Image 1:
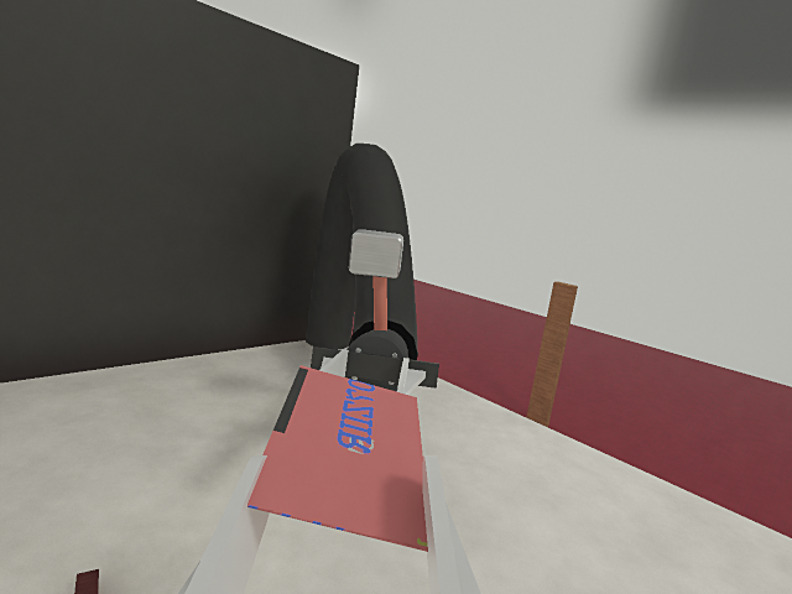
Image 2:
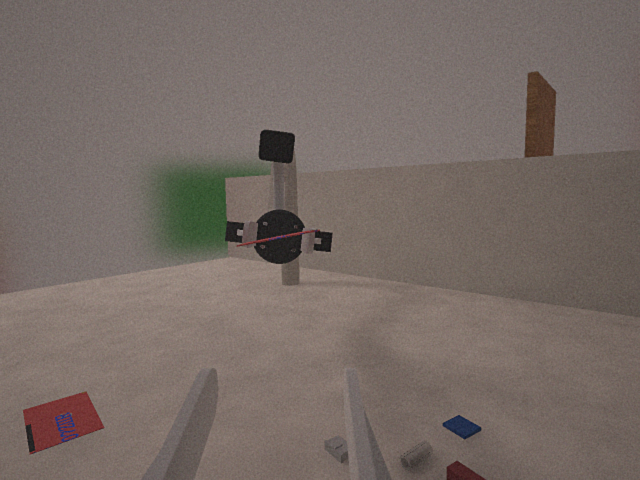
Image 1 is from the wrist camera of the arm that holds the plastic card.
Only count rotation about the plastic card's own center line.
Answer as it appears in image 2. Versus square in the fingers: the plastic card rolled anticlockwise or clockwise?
anticlockwise
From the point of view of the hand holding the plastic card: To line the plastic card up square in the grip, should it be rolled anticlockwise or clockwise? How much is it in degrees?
anticlockwise, 17°
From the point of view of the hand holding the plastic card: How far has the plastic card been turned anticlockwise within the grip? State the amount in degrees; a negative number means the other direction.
-17
